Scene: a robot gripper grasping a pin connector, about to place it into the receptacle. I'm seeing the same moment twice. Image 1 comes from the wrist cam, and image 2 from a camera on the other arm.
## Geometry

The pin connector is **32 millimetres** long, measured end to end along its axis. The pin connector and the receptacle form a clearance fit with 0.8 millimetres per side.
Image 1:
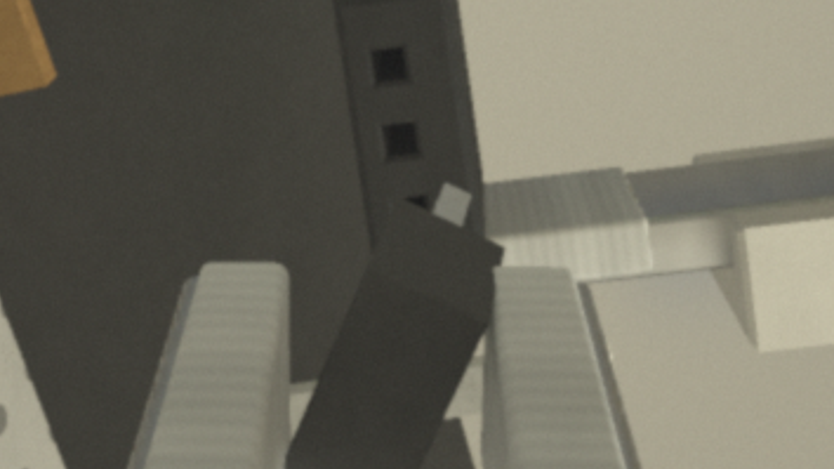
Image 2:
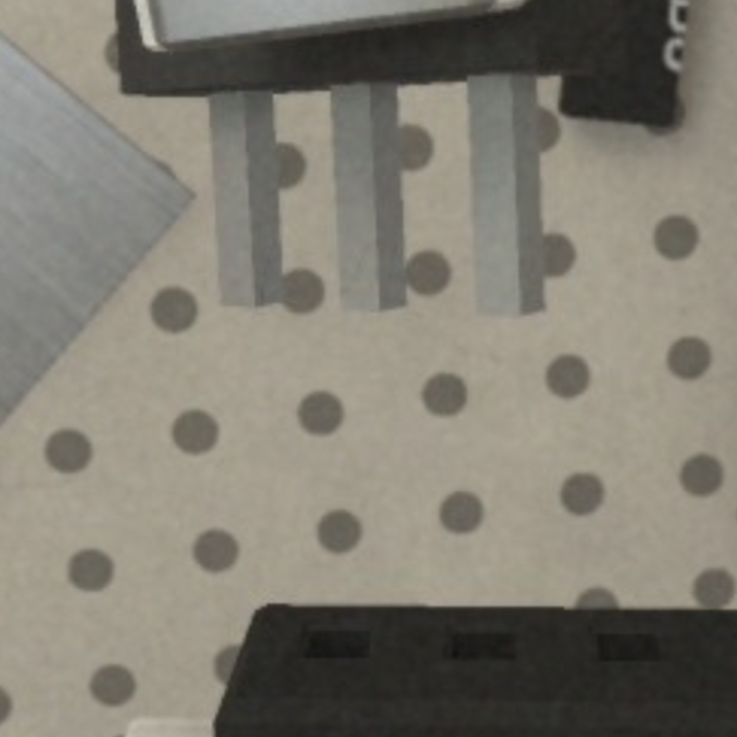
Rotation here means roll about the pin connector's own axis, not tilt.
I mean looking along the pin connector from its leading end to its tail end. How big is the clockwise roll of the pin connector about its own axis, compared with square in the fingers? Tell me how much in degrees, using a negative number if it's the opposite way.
-21
